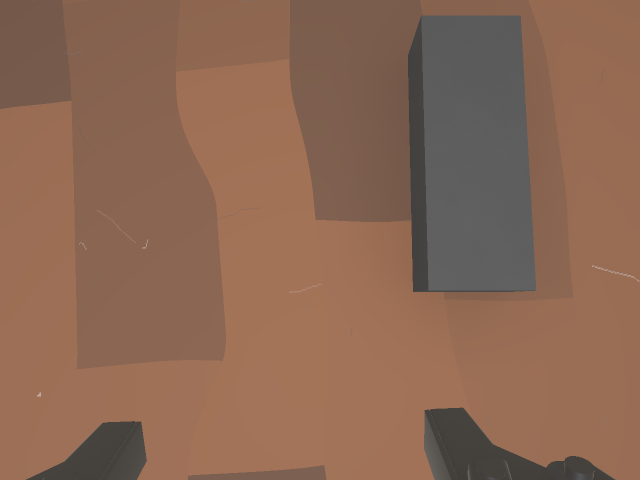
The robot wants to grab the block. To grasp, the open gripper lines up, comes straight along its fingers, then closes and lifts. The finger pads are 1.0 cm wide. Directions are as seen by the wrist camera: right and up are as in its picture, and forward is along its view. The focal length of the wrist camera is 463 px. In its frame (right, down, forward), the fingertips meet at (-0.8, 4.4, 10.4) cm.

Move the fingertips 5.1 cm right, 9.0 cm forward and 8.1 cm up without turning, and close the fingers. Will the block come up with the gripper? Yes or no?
No
